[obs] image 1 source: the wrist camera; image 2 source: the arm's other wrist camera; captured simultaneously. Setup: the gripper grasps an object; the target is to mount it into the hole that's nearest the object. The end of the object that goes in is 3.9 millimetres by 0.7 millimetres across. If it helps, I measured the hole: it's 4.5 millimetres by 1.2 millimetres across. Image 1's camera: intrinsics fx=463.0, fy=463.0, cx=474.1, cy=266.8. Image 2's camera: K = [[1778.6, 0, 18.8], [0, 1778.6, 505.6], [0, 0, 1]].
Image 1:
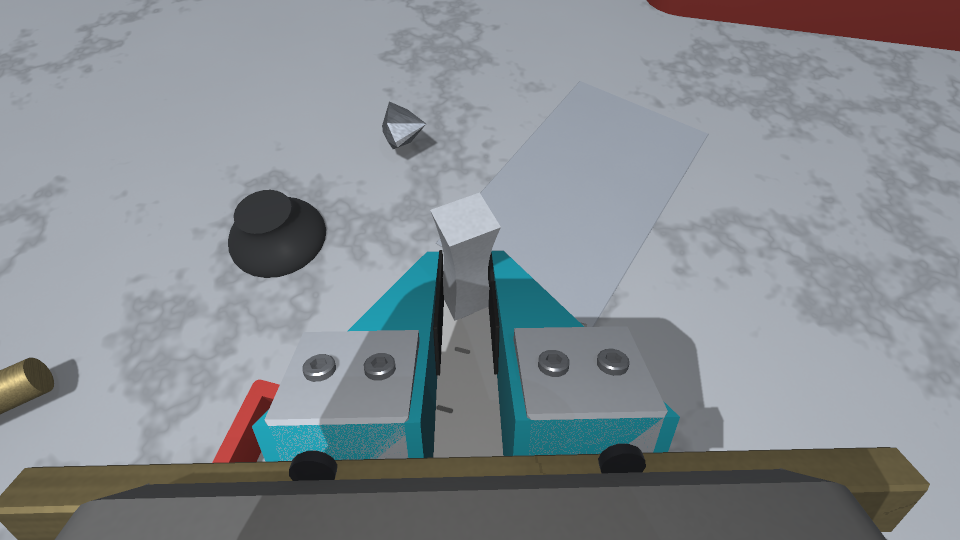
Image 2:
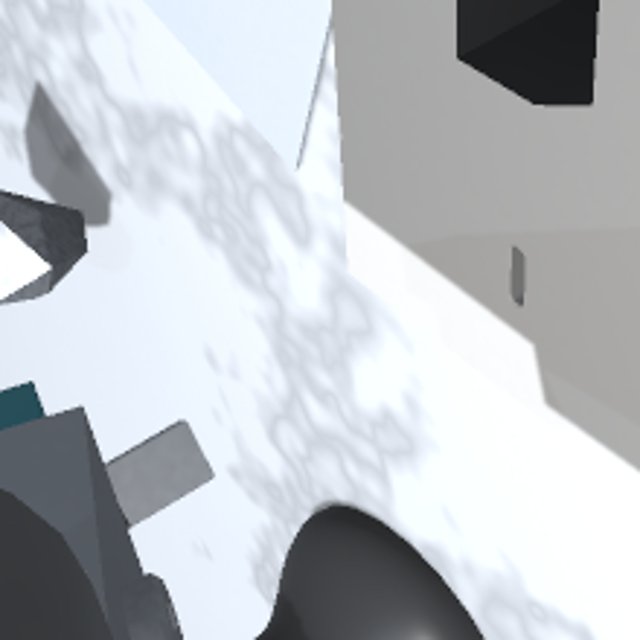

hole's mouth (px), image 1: (462, 350)
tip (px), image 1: (466, 315)
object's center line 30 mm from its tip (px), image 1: (465, 244)
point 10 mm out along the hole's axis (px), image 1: (461, 336)
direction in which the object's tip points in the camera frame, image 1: [-0.01, 0.53, 0.85]
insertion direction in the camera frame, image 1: [-0.01, 0.53, 0.85]
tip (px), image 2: (198, 448)
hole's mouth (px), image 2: (515, 277)
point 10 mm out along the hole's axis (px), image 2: (387, 353)
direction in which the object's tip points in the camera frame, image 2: [0.84, -0.49, 0.24]
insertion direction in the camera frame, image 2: [0.84, -0.49, 0.24]
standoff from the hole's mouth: 24 mm
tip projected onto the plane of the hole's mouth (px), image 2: (517, 260)
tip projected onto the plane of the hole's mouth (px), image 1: (467, 351)
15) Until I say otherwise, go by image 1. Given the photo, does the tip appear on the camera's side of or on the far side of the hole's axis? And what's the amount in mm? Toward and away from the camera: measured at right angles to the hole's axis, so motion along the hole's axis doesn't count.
0 mm
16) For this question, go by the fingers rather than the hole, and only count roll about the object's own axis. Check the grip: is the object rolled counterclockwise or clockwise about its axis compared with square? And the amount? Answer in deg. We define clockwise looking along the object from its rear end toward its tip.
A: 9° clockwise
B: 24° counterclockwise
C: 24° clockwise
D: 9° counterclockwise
B
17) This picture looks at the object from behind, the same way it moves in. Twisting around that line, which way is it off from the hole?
Counterclockwise.
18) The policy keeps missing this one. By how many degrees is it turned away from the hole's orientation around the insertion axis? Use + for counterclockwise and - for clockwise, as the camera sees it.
40°
